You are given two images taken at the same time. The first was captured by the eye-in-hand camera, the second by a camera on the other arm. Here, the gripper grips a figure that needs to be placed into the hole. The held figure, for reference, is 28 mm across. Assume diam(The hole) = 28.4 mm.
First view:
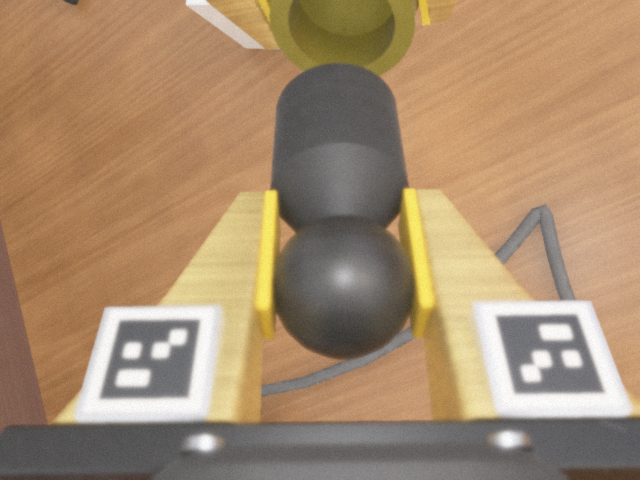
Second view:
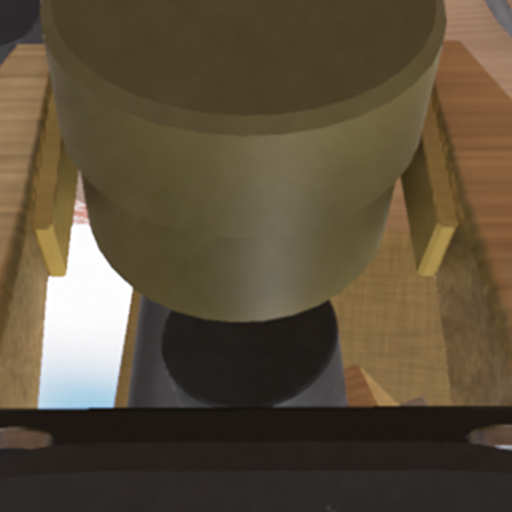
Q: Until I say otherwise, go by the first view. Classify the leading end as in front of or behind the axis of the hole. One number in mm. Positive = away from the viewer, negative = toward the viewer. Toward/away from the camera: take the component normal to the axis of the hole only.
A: -1

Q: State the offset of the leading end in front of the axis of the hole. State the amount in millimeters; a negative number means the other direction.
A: +1
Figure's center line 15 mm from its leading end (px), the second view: (260, 384)

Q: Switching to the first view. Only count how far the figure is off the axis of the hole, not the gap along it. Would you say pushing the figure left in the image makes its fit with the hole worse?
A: No

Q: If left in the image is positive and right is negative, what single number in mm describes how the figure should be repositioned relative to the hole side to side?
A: +2 mm

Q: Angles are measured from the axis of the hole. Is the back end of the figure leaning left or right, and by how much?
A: Right, 7°
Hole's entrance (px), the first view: (341, 26)
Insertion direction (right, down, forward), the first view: [0.13, -0.85, 0.51]
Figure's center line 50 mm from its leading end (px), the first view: (343, 299)
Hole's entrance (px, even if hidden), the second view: (236, 194)

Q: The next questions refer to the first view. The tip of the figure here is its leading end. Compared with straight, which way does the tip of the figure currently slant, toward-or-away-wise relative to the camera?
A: Away from the camera
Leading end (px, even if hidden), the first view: (336, 115)
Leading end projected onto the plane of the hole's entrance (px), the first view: (350, 25)
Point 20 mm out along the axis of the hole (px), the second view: (233, 285)
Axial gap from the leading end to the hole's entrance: 32 mm
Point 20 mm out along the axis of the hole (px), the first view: (331, 78)
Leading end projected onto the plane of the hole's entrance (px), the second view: (255, 192)
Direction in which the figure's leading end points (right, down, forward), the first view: [-0.01, -0.78, 0.62]
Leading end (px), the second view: (247, 329)

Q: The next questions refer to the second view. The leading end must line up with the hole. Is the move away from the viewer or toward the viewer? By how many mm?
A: Toward, 1 mm
